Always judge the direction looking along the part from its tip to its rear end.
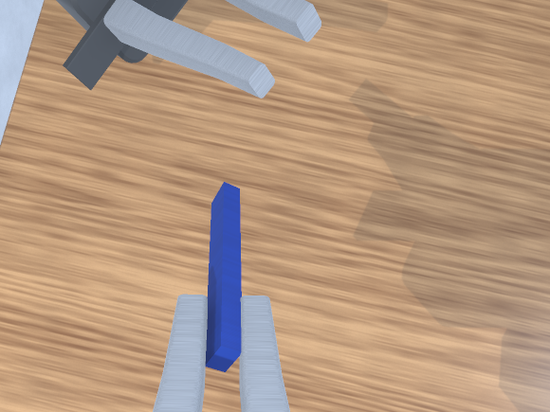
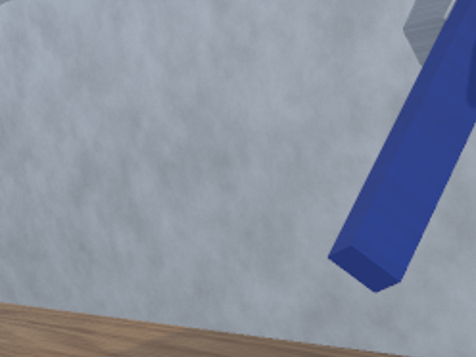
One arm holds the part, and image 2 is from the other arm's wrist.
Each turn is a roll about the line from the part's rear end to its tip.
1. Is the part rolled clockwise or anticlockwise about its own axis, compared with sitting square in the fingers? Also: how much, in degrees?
anticlockwise, 26°
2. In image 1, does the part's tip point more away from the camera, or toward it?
away
